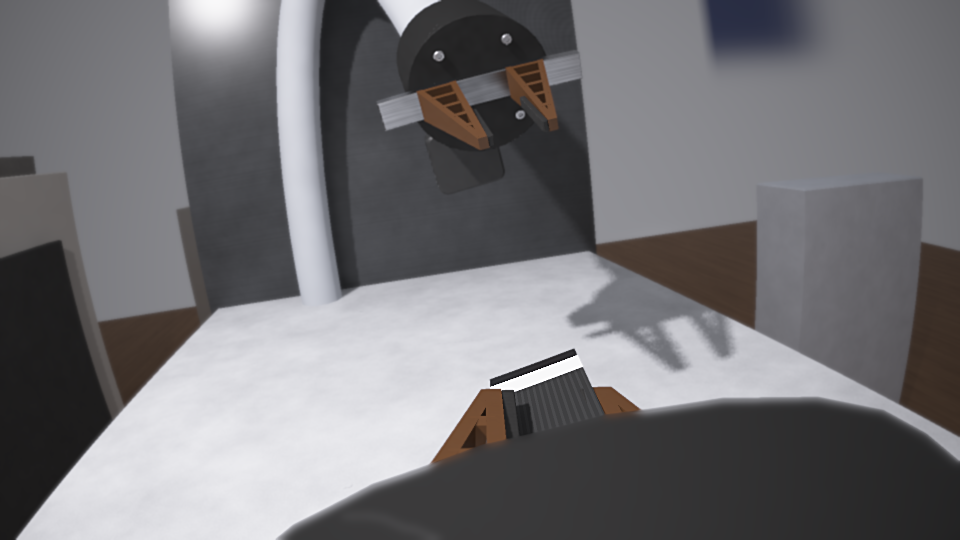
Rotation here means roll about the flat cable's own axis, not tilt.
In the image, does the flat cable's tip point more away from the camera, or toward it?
Away
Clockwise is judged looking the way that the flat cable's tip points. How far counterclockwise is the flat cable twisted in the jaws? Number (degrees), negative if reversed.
+21
